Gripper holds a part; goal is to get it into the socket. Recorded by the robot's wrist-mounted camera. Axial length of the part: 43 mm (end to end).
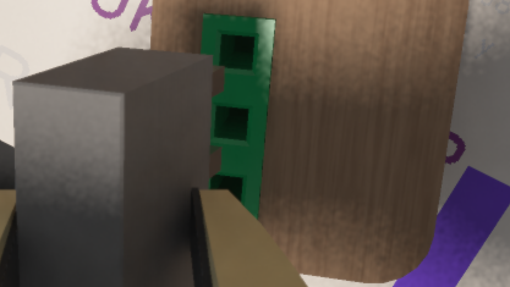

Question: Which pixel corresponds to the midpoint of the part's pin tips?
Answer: [209, 156]
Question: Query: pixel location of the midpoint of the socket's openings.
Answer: [230, 124]
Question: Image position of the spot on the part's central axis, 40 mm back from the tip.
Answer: [80, 247]
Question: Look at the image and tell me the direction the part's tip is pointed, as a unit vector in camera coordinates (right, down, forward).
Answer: [0.42, -0.25, 0.87]
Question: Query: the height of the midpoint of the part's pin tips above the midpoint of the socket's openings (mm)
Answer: 17 mm
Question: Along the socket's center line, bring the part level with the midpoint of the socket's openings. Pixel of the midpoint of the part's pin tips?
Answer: [228, 128]
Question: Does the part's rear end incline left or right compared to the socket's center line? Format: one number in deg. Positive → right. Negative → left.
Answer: -11
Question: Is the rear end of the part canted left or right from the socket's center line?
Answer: Left
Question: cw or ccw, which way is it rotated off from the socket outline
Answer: ccw
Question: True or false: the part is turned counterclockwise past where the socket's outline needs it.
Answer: True
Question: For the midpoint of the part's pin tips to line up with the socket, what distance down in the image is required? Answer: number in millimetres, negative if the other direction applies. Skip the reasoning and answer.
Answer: -1
